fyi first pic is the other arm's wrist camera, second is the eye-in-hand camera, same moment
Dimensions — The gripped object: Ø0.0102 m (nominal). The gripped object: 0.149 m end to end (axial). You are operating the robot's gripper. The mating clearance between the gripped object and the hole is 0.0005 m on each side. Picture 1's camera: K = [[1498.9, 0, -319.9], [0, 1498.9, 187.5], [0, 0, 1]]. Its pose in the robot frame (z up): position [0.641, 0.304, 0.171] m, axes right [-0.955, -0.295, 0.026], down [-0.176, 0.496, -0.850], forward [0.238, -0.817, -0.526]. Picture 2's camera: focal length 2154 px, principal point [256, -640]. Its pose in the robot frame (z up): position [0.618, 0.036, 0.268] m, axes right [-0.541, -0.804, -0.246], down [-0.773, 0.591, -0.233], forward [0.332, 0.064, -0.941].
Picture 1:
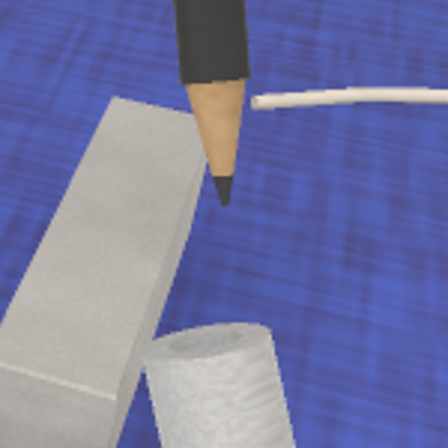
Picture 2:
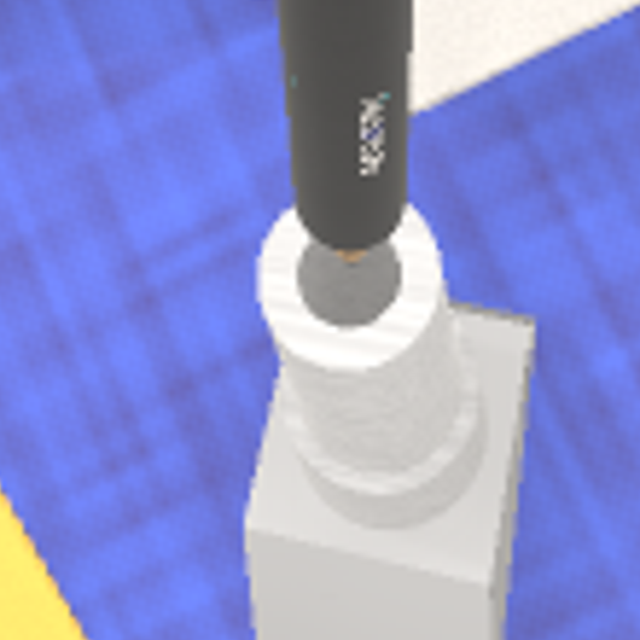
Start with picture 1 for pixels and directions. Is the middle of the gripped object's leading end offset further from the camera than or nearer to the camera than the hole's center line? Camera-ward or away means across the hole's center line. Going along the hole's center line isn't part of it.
Nearer
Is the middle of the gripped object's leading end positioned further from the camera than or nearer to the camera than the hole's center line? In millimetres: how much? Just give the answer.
Nearer, 1 mm
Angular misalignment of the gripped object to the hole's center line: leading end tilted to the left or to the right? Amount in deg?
Left, 7 degrees
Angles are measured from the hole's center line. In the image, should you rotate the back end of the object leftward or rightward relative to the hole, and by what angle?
Leftward, 7°
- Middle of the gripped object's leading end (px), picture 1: [225, 206]
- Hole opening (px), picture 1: [204, 341]
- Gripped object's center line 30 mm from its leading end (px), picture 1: [209, 9]
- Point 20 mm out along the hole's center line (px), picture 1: [177, 217]
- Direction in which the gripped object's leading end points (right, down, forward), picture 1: [0.11, 0.99, 0.08]
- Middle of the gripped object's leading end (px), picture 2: [351, 260]
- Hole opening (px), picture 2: [348, 274]
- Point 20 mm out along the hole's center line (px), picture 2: [326, 194]
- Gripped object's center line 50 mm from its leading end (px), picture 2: [346, 61]
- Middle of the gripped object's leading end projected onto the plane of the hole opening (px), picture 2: [373, 340]
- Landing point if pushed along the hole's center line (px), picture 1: [253, 335]
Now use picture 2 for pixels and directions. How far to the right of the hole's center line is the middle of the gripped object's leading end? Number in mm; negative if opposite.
1
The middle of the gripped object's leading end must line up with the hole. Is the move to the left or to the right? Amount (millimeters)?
Left, 1 mm
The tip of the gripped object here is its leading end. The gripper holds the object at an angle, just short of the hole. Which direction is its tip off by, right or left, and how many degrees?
Left, 4 degrees
